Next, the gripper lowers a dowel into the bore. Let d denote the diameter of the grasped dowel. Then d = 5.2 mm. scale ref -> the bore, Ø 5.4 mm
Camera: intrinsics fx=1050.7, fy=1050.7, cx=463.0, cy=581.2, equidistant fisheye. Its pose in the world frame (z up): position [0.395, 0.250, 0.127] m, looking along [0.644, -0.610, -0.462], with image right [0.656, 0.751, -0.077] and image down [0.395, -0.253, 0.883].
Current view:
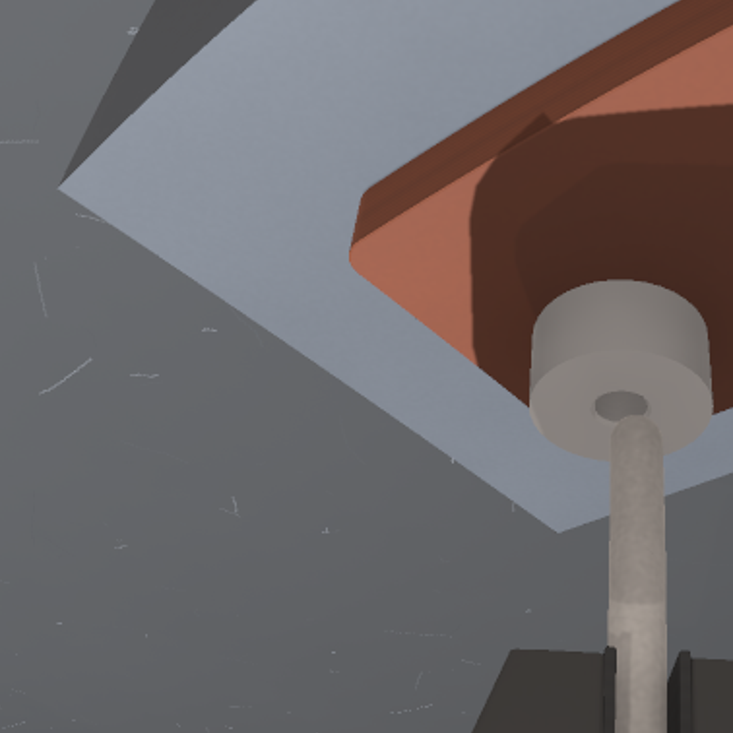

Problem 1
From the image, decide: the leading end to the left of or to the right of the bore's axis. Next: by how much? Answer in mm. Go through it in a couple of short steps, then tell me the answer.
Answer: Leading end at (636, 420), bore at (621, 409)
Gap along the axis ≈ 2.8 mm
Pushed straight in, it lands at (635, 398)
Its miss has a component of 14.8 px to the right
Scale that way ≈ 9.8 px/mm
Offset = 14.8 / 9.8 = 1.5 mm
=> right, 1.5 mm
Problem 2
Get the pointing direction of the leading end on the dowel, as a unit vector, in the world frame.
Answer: [0.00, 0.00, -1.00]
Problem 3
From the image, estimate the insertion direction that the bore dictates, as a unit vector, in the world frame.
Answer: [0.00, 0.00, -1.00]
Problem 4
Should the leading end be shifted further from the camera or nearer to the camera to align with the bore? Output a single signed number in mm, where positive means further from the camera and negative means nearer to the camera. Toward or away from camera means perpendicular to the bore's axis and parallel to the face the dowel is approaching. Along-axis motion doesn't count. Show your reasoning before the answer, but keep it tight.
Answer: Leading end at (636, 420), bore at (621, 409)
Gap along the axis ≈ 2.8 mm
Pushed straight in, it lands at (635, 398)
Its miss has a component of 11.7 px nearer to the camera
Scale that way ≈ 5.98 px/mm
Offset = 11.7 / 5.98 = 2.0 mm
=> 2.0
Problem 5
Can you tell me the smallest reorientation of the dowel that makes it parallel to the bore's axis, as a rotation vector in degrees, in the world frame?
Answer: [0, 0, 0]
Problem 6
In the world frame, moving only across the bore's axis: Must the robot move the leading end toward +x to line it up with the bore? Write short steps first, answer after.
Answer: Move to the right ≈ -1.5 mm, along [0.55, 0.84, 0.00]
Move further from the camera ≈ 2.0 mm, along [0.84, -0.55, 0.00]
x: -1.5 × 0.55 + 2.0 × 0.84 = 0.9 mm
=> yes
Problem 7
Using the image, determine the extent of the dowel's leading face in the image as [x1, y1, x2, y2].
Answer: [624, 413, 648, 427]
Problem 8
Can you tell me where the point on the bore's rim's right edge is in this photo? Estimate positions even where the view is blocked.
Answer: (647, 409)
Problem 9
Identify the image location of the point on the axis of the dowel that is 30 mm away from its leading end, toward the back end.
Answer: (636, 704)
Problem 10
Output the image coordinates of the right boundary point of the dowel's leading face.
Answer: (648, 420)
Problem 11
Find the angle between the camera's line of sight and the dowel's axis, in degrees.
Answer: 53 degrees
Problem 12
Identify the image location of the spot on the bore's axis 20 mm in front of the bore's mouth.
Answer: (621, 582)
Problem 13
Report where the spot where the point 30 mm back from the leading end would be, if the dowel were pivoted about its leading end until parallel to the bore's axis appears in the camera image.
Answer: (636, 704)
